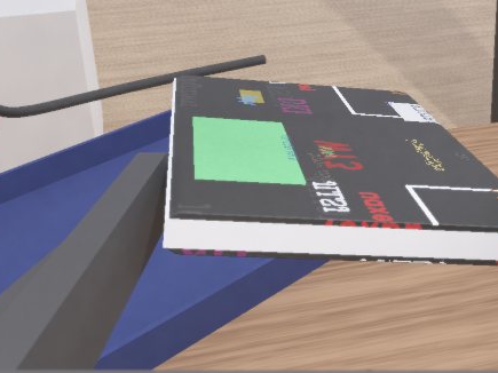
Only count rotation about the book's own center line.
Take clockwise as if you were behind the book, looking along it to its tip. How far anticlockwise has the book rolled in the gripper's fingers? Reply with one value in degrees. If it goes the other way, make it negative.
-6.7

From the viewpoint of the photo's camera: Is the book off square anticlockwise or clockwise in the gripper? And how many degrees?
clockwise, 6.7°

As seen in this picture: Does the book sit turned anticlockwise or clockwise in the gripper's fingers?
clockwise

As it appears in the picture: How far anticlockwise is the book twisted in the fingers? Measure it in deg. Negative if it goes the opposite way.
-6.7
